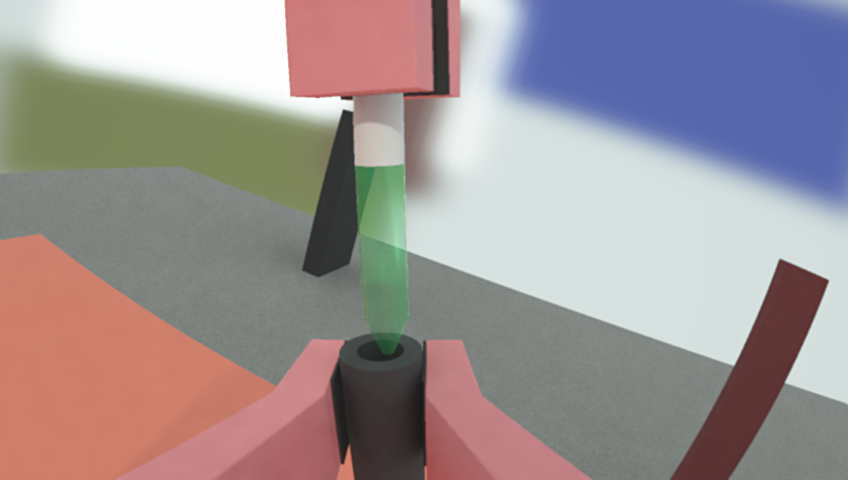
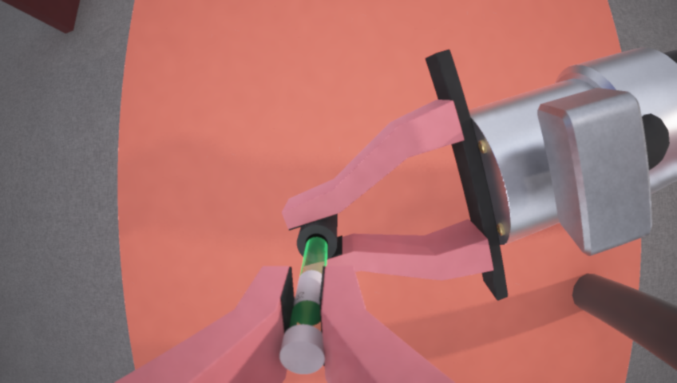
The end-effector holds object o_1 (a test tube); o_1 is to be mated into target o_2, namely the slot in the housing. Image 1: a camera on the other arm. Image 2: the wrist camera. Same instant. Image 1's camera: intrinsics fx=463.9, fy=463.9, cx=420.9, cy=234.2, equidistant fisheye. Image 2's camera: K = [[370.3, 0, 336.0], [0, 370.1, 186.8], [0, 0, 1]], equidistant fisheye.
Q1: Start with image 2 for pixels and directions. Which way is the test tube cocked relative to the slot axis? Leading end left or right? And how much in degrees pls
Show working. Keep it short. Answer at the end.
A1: Leading end at (317, 240)
50 mm back along its center line: (308, 310)
If it were straight, that would be at (306, 310)
The difference has a component of 1.5 px right
At about 3.85 px/mm, that's 1.5 / 3.85 = 0.4 mm
Its rear end leans asin(0.4 / 50) = 0° that way
So: 0 degrees
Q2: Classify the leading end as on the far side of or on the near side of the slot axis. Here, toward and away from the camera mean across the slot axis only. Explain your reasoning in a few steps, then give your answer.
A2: Image 2: leading end at (317, 240), slot at (316, 244)
Image 1: leading end at (388, 352), slot at (380, 350)
Let g be the gap along the axis, d the offset away from image 2's camera, and s the offset to the right in image 2
s ≈ 0.2 mm
In image 2 it looks -1.6 mm out along the axis: 0.39 g + 0.92 d = -1.6
In image 1 it looks -0.4 mm out along the axis: 0.89 g + 0.27 d - 0.38 s = -0.4
Solving: g = 0.2 mm, d = -1.8 mm
So: near side
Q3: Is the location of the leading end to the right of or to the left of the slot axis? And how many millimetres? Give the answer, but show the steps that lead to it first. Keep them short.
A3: Leading end at (317, 240), slot at (316, 244)
Gap along the axis ≈ 0.2 mm
Pushed straight in, it lands at (317, 239)
Its miss has a component of 0.4 px right
Scale that way ≈ 2.6 px/mm
Offset = 0.4 / 2.6 = 0.2 mm
So: right, 0.2 mm
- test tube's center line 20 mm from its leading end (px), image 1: (383, 247)
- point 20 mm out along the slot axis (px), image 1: (375, 247)
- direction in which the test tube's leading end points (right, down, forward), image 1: [0.02, 0.97, 0.24]
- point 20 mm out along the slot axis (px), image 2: (313, 266)
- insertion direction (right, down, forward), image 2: [0.01, -0.24, 0.97]
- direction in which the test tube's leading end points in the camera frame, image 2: [0.00, -0.23, 0.97]
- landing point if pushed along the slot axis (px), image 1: (388, 352)
